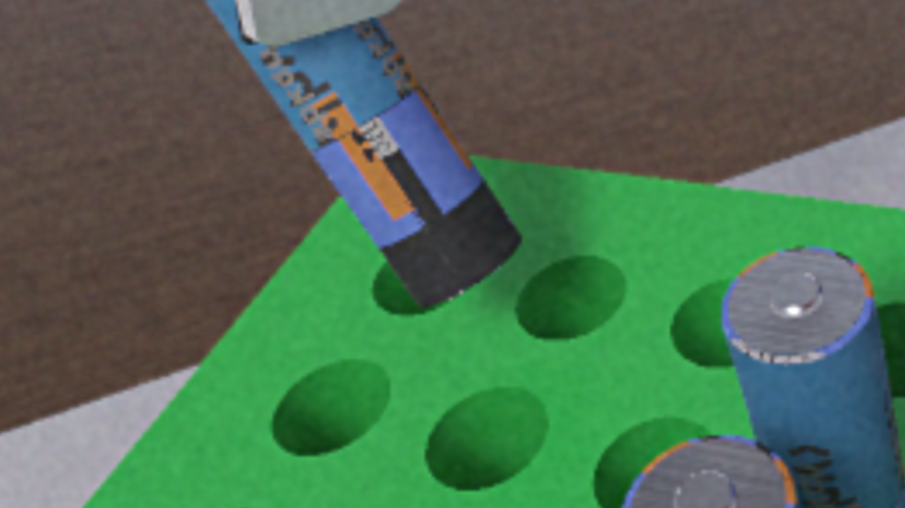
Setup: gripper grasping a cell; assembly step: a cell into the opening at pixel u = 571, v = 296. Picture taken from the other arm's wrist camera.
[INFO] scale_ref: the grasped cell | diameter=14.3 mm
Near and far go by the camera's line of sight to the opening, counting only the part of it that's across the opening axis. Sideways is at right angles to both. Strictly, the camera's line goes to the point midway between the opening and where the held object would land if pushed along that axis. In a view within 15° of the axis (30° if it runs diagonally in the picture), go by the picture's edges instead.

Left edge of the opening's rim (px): [517, 320]
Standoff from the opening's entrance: 14 mm
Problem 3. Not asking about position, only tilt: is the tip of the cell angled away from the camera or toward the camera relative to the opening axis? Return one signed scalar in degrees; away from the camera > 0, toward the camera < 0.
-28
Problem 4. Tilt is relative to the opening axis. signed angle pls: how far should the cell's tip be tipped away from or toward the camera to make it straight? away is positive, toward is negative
+28°
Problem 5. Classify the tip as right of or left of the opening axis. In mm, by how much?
Left, 10 mm
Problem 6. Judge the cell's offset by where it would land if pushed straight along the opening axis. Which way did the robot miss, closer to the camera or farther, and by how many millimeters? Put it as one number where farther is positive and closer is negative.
-4 mm
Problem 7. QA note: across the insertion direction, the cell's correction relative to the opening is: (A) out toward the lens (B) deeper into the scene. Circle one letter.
B
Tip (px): [472, 272]
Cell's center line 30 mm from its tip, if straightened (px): [386, 77]
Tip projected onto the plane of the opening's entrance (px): [505, 349]
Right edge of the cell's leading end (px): [524, 239]
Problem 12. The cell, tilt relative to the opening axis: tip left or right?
Right
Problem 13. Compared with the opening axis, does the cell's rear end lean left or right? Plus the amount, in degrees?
Left, 11 degrees
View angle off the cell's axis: 78 degrees
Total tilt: 30 degrees
